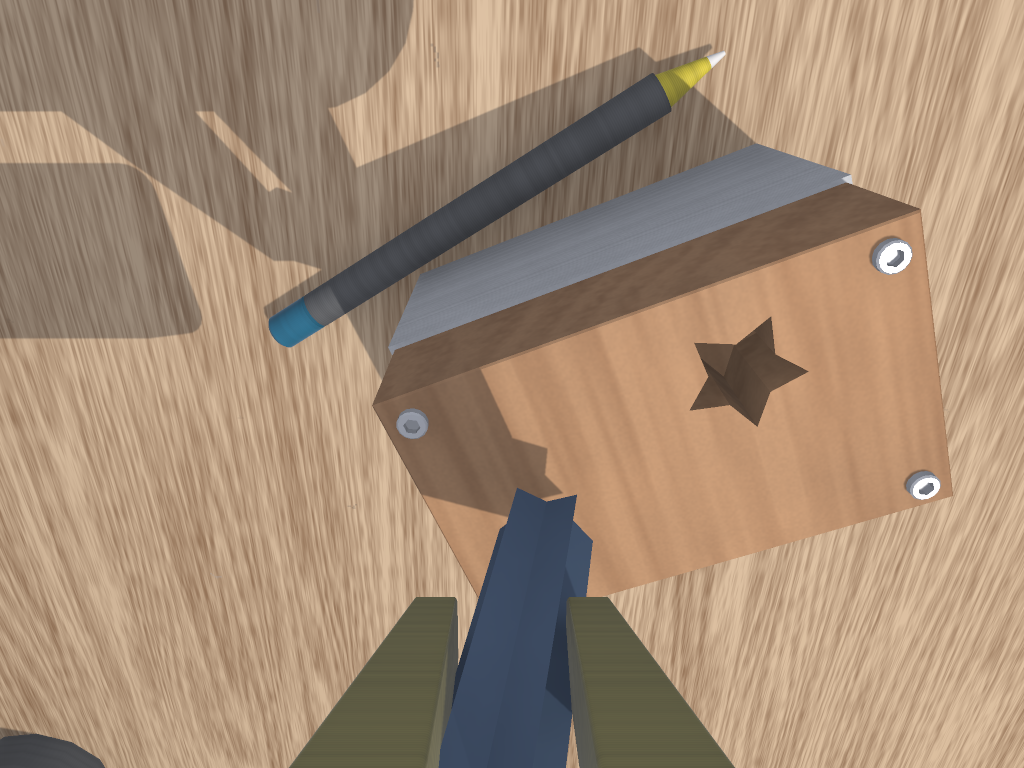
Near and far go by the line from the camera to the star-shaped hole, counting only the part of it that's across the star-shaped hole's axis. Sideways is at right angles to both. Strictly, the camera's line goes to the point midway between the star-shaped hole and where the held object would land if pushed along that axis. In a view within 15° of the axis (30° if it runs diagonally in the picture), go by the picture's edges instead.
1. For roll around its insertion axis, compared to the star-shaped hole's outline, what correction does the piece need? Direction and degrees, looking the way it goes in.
Counterclockwise 21°
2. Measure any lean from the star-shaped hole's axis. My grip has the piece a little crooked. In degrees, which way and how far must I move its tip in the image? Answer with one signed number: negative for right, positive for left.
11°
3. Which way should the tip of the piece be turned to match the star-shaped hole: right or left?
Left
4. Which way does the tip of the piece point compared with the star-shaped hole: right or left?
Right
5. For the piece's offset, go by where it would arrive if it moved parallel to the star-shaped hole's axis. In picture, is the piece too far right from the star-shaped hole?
No
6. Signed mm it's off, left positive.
40.4 mm
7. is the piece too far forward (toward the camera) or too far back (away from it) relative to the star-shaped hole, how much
too far back, 11.2 mm
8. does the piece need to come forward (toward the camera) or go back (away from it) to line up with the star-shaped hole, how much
forward, 11.2 mm
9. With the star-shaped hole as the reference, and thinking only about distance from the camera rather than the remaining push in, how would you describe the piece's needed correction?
Closer to the camera
